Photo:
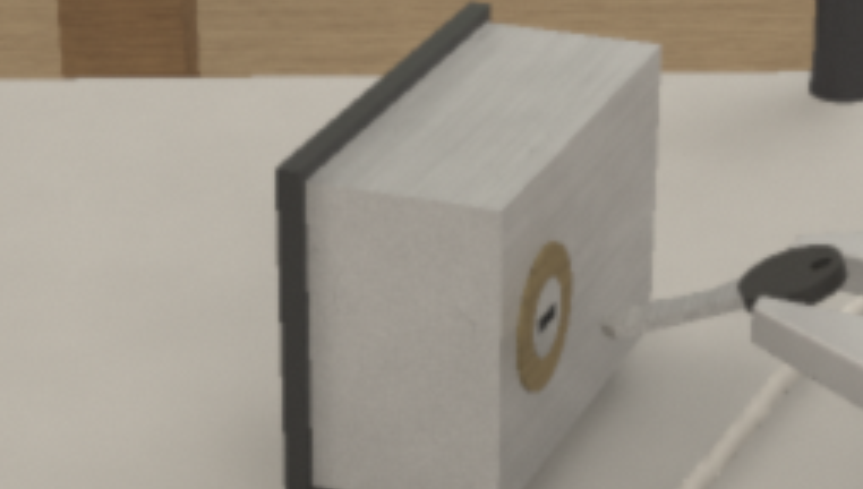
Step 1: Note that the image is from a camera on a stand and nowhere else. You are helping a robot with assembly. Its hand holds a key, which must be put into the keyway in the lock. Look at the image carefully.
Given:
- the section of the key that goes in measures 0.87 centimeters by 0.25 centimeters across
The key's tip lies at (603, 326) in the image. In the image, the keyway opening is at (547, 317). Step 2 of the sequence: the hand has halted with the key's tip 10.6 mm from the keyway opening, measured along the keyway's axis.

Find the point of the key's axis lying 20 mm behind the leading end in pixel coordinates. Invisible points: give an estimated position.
(708, 300)

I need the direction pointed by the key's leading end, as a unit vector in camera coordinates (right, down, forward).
[-0.91, 0.19, 0.36]

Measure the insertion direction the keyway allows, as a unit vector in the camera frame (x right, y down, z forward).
[-0.93, -0.19, 0.32]

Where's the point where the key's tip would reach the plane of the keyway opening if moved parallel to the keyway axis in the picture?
(547, 317)

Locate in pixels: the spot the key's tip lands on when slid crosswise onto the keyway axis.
(603, 326)

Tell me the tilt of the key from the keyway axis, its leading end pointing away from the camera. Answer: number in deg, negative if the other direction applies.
2

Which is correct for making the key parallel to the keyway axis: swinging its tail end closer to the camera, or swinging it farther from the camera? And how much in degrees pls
2 degrees farther

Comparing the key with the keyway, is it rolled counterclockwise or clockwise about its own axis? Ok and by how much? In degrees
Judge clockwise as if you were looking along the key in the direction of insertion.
Hard to tell from this view: somewhere between 7 degrees clockwise and 26 degrees counterclockwise. I'd look again from closer, or from another side.

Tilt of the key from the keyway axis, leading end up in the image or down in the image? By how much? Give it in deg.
22 degrees down

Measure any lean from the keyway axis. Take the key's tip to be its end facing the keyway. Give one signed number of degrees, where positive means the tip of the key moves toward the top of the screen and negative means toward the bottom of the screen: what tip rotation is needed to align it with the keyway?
22
